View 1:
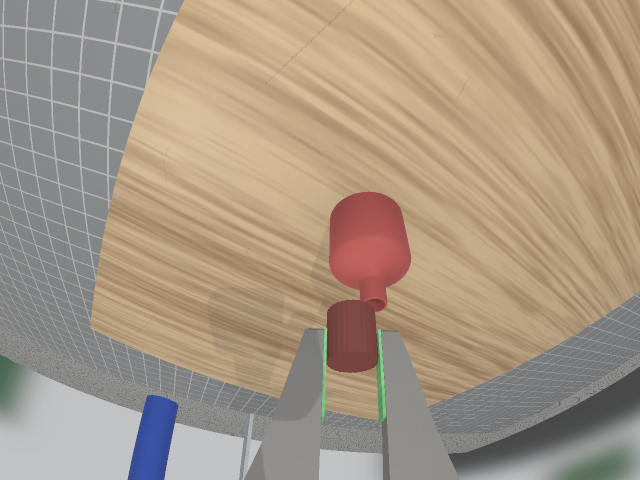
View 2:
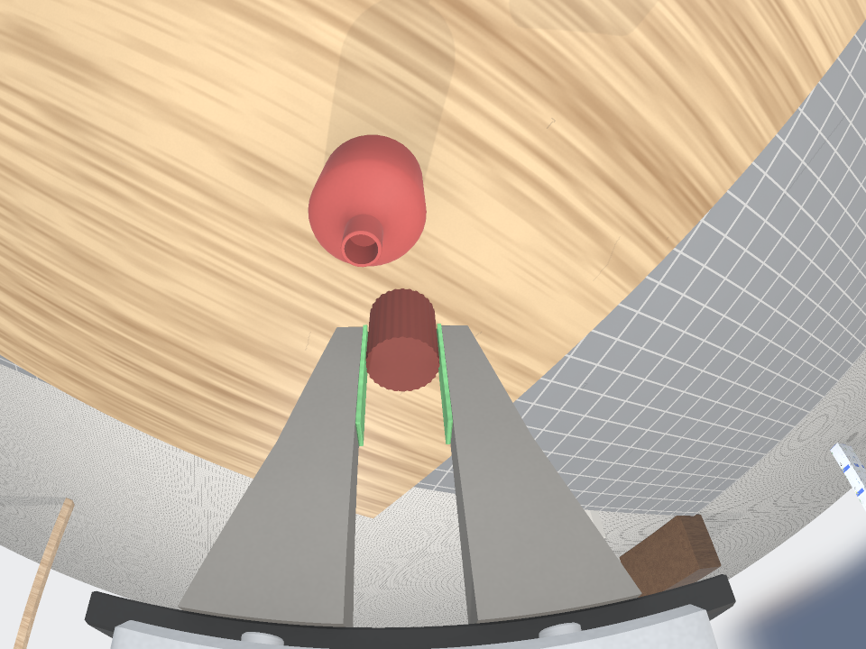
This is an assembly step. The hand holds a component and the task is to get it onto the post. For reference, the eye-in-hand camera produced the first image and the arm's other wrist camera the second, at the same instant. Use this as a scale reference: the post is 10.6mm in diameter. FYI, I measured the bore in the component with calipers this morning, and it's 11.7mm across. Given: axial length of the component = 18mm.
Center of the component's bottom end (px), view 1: (351, 313)
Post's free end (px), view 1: (374, 305)
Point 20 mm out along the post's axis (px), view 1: (377, 351)
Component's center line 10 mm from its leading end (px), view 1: (351, 339)
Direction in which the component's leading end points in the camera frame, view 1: [0.03, -0.71, 0.71]
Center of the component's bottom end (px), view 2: (402, 315)
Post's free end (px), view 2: (361, 249)
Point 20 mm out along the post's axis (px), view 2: (354, 293)
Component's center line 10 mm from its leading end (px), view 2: (402, 341)
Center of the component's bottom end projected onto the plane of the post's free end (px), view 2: (402, 289)
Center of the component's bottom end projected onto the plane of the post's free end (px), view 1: (350, 285)
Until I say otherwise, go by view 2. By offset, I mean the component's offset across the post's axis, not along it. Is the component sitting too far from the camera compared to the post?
Yes
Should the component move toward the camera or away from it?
toward
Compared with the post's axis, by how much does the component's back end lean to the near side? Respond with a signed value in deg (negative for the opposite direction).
0
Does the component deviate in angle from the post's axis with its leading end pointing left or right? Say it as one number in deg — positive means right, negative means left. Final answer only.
0
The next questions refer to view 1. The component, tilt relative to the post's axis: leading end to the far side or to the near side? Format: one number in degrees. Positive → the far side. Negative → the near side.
-1
